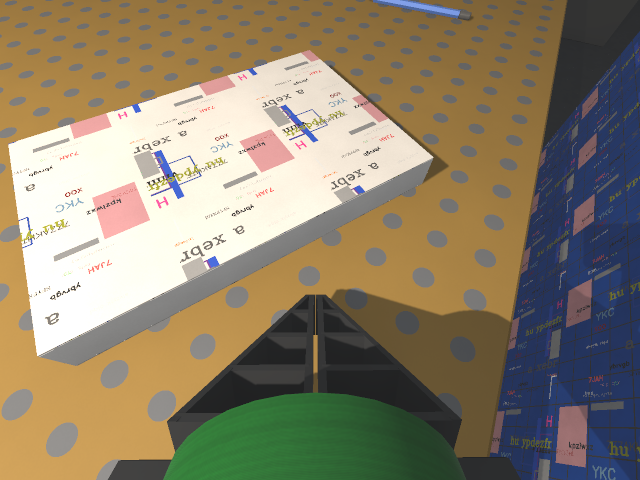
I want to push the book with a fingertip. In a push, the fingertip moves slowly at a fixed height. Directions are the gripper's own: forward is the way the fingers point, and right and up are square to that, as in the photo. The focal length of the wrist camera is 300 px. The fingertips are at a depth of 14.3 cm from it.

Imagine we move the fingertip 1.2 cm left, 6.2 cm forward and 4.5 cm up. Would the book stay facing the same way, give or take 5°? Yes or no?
No

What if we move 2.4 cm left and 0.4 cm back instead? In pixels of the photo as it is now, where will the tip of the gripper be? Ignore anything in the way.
[263, 310]
